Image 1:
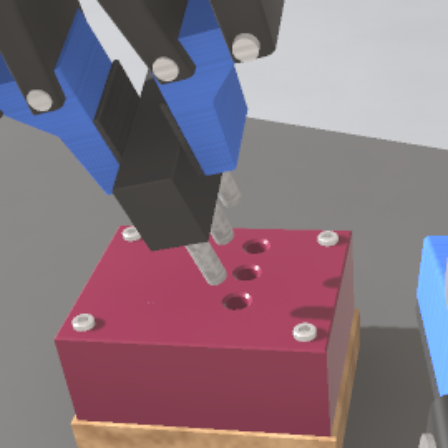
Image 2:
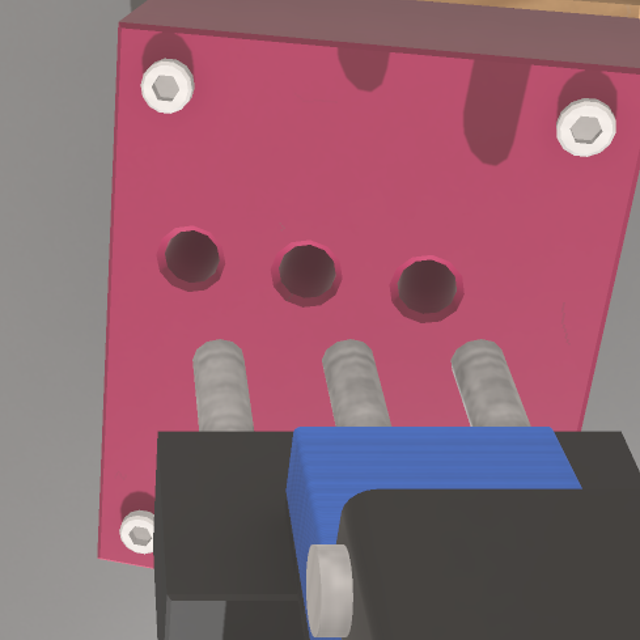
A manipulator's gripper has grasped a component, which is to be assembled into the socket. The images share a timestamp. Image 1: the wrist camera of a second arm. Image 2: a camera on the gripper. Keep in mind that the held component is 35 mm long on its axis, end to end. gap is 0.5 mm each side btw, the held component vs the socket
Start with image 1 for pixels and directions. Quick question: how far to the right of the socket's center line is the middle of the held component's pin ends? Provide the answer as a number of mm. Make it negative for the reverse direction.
-4.2

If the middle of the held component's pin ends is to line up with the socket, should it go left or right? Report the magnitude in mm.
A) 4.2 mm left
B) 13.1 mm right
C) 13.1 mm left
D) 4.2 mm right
D

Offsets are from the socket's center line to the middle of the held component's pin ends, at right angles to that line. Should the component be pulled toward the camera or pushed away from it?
pushed

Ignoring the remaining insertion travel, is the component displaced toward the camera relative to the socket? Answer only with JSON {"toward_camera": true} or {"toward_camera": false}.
{"toward_camera": true}

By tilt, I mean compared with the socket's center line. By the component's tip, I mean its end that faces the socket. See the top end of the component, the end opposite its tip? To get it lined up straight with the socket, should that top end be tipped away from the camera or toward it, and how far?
Away from the camera, 12 degrees.

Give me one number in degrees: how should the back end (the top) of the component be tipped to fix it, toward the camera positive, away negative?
-12°
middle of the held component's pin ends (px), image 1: (224, 237)
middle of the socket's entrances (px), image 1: (246, 272)
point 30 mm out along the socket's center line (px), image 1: (234, 158)
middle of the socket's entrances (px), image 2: (306, 274)
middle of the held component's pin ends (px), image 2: (347, 359)
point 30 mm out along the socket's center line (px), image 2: (257, 401)
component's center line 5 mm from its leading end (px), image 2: (355, 394)
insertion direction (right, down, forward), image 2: [0.27, -0.43, 0.86]
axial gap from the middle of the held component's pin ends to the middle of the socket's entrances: 13.4 mm
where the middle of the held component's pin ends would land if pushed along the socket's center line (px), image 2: (361, 306)
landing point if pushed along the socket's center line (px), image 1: (231, 285)

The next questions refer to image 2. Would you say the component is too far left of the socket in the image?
No
